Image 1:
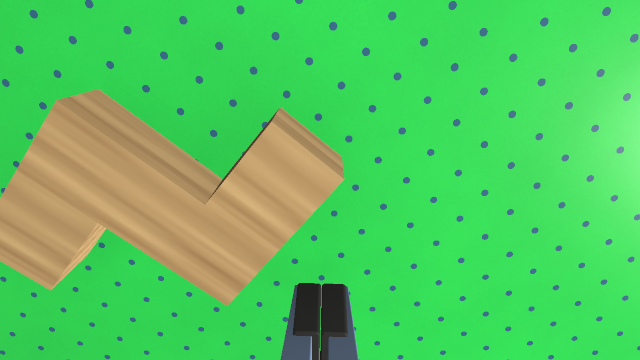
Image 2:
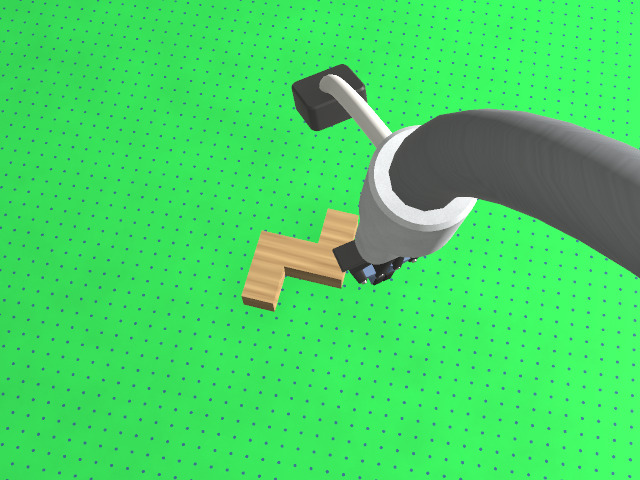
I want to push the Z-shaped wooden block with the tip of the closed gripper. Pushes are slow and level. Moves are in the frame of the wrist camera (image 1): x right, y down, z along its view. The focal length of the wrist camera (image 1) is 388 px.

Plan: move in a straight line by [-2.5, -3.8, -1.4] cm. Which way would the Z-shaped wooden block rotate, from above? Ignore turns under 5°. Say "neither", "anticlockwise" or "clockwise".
anticlockwise

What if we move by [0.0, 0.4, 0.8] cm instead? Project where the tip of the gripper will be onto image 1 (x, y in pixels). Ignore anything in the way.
[321, 305]

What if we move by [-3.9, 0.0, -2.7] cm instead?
[191, 329]

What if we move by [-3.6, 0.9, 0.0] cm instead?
[225, 325]
